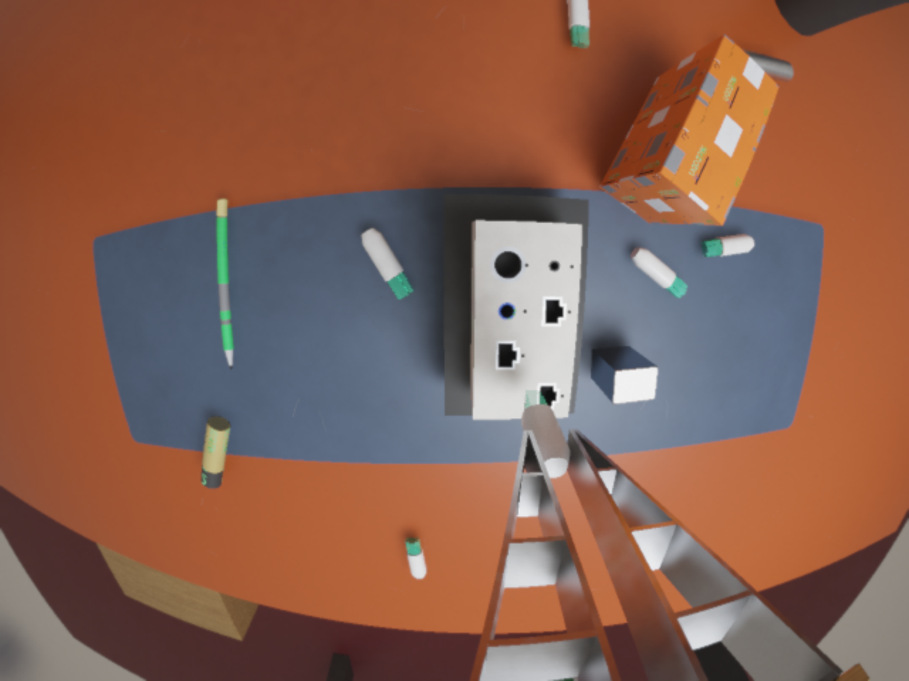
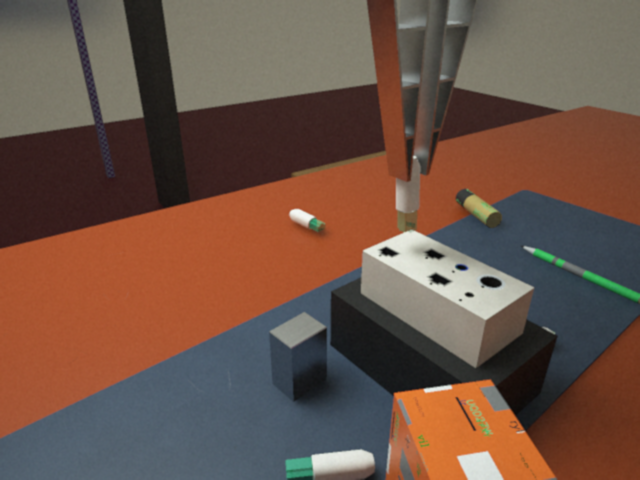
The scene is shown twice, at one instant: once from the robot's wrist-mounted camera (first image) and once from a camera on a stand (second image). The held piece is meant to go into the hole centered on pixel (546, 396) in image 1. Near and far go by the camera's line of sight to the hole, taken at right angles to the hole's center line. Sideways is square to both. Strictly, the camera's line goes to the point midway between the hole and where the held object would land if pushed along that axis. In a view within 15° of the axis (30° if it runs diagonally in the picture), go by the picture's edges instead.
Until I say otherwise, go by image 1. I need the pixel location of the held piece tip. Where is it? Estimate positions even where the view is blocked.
(531, 400)
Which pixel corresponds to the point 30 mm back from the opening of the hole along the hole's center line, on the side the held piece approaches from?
(560, 423)
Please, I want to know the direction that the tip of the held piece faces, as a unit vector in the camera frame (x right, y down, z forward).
[-0.01, -0.35, 0.94]
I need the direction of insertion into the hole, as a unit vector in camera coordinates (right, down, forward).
[0.00, -0.27, 0.96]
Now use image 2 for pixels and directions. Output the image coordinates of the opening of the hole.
(389, 251)
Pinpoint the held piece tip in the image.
(407, 229)
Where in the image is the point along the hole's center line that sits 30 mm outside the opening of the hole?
(392, 212)
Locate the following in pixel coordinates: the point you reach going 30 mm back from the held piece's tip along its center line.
(407, 187)
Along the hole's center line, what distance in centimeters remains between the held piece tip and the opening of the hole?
1.61 cm
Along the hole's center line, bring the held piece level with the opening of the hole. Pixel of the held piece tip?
(405, 249)
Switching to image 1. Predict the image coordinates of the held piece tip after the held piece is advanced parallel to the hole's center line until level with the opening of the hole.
(525, 387)
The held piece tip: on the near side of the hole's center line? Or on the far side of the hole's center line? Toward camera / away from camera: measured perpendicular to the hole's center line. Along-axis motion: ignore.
near side
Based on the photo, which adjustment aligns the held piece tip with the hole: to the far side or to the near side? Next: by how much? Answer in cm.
far side, 0.95 cm
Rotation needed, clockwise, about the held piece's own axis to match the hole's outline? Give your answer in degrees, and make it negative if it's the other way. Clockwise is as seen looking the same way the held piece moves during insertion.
0
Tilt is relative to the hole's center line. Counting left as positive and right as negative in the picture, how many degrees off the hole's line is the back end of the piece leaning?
2°
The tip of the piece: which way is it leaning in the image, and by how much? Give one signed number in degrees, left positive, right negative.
-2°
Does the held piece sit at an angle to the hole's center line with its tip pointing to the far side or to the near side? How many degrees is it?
near side, 5°
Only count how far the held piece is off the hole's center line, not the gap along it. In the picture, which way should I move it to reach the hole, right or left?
right
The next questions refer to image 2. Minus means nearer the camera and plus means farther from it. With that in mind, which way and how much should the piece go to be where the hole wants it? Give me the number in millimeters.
-5.2 mm
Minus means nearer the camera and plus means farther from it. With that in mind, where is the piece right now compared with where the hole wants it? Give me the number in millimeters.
+5.2 mm
